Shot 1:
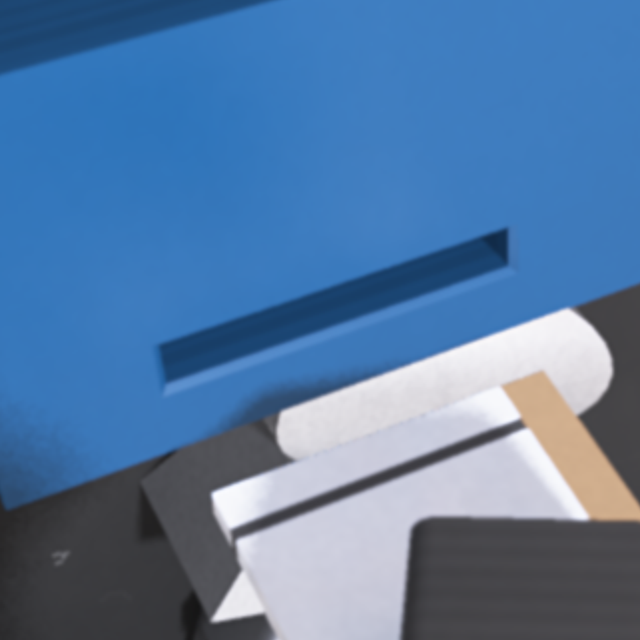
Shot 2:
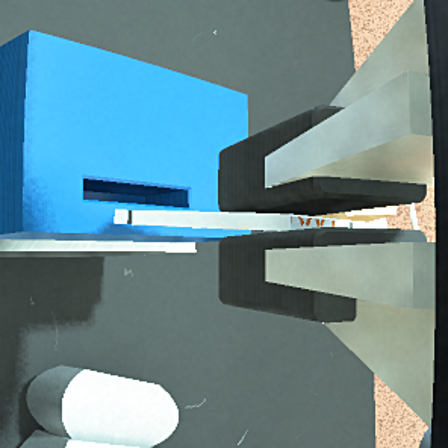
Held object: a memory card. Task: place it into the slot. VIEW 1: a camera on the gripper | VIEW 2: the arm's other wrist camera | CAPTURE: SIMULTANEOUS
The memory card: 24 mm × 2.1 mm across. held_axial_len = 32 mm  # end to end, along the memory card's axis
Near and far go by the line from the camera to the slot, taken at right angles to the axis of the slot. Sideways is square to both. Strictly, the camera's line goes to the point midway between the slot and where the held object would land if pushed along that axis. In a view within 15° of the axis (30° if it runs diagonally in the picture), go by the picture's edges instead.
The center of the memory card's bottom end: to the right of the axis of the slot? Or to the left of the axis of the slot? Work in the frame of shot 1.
left

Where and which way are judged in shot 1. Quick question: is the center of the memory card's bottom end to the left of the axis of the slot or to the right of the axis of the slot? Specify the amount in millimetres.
left, 3 mm

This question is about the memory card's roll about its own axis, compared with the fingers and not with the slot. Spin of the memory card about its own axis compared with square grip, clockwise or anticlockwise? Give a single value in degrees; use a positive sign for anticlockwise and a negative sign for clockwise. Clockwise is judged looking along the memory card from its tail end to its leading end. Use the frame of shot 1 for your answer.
0

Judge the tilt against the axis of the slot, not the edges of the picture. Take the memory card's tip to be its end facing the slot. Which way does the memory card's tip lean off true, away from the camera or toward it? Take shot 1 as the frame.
Toward

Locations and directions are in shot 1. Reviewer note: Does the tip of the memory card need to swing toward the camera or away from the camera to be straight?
The tip needs to swing 5° away from the camera.

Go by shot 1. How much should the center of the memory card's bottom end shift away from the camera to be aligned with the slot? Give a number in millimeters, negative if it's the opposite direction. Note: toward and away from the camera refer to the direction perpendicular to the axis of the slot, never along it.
-5

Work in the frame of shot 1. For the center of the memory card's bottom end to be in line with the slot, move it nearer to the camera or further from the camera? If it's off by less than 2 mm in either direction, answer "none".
nearer

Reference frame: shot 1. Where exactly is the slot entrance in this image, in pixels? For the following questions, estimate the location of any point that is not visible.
(344, 308)

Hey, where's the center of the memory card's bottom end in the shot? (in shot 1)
(382, 437)

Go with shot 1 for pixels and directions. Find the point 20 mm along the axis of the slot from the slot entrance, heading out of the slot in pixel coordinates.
(478, 501)

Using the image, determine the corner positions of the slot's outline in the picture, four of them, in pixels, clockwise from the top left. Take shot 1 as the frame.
(161, 349), (511, 231), (511, 270), (168, 389)

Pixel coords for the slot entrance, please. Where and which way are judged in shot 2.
(141, 194)

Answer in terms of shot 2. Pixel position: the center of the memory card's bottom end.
(168, 219)

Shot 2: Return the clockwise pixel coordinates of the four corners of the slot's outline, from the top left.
(84, 178), (190, 189), (190, 208), (85, 199)

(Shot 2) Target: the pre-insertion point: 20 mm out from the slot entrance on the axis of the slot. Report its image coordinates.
(229, 180)

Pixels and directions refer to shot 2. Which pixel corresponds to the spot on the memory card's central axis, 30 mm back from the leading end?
(325, 226)

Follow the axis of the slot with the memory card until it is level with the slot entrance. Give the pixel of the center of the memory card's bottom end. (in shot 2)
(138, 223)

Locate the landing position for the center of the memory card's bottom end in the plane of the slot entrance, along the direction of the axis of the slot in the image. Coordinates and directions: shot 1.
(337, 369)

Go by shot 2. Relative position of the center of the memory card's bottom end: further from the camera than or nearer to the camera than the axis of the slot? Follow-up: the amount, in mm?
nearer, 2 mm

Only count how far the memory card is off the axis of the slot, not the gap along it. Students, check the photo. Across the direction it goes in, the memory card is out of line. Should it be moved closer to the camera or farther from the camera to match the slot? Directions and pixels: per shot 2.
Farther
